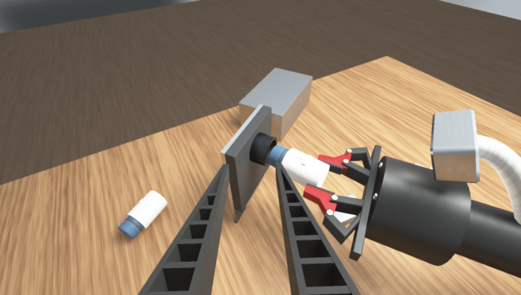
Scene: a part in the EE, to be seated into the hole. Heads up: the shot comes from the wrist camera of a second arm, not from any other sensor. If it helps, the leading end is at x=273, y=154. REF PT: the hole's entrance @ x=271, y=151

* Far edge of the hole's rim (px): x=274, y=152
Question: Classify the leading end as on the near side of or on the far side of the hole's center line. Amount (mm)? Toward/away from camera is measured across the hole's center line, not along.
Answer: Can't tell exactly from this view: somewhere between 5 mm to the near side and 11 mm to the far side. I'd look again from closer, or from another side.
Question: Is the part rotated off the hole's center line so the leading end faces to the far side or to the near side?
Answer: Far side
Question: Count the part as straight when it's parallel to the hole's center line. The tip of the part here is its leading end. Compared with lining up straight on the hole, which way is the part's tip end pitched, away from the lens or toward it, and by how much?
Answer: Away from the lens, 6°
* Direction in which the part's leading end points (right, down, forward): [-0.81, -0.40, 0.42]
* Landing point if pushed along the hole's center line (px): x=270, y=153
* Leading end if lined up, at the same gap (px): x=274, y=152
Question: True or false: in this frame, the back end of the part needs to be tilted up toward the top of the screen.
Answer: True
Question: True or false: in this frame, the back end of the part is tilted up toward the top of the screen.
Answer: False
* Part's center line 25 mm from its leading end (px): x=295, y=165
